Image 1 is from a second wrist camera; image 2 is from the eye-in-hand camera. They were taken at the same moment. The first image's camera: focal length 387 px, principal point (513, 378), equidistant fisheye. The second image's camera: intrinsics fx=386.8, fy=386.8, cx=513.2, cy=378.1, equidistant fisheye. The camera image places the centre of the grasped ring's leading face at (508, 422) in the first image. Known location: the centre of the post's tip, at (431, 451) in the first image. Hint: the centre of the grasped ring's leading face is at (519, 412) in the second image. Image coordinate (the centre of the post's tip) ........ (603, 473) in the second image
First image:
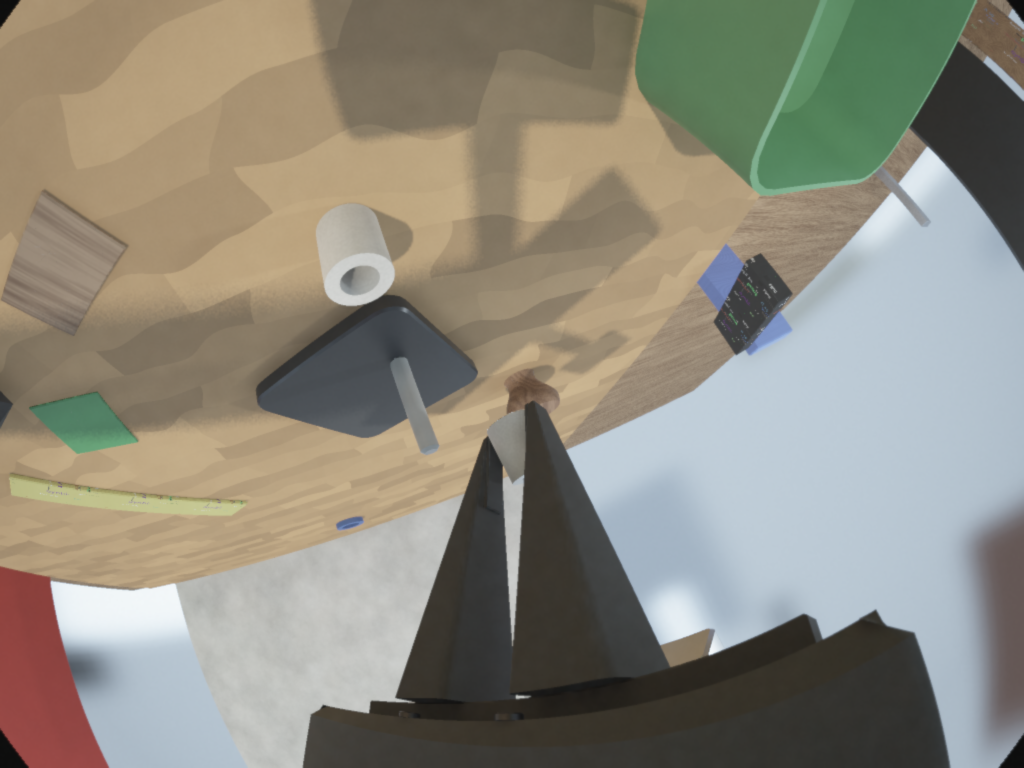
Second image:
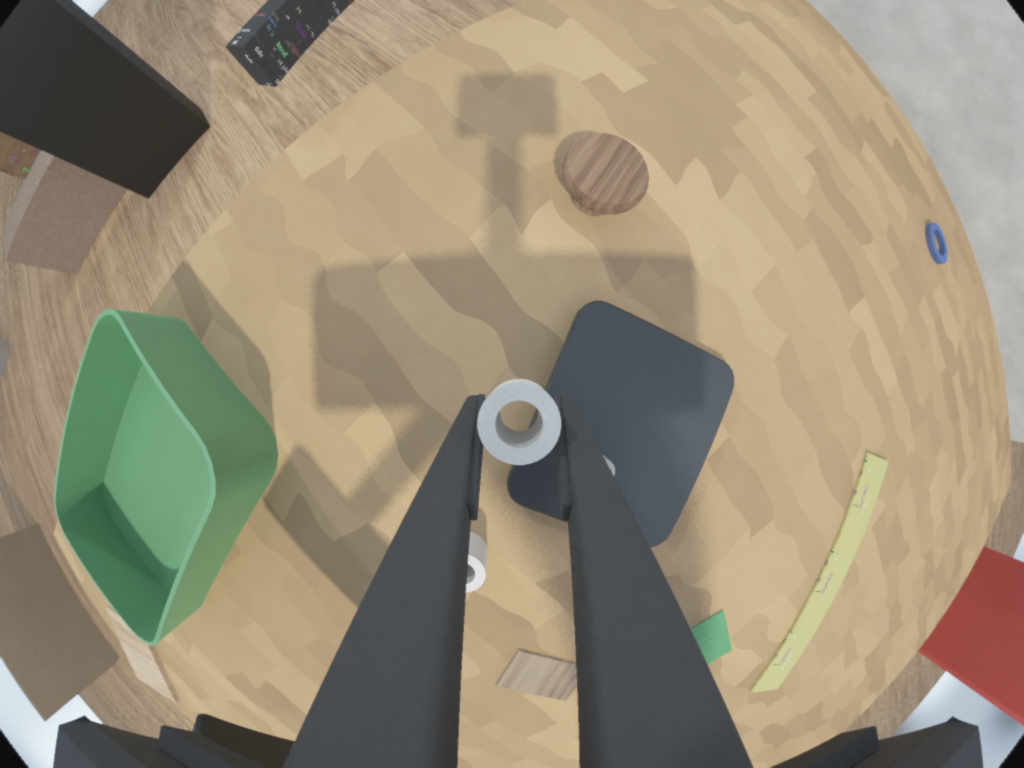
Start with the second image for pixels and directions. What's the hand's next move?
Swing the grasped ring's back end 3° to the right, pivoting on its leading end. Move the grasped ring 24.6 mm to the right and 18.3 mm toward the bottom of the picture. Then guide it straight on.
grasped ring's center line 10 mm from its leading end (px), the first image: (521, 445)
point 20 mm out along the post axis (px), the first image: (451, 501)
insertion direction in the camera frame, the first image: [-0.41, -0.83, 0.37]
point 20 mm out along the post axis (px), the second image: (624, 495)
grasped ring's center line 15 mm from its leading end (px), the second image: (519, 420)
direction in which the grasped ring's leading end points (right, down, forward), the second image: [0.01, -0.04, 1.00]
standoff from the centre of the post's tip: 1.5 mm
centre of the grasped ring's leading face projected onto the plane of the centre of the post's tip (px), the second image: (518, 411)
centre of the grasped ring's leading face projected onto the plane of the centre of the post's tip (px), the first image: (507, 418)
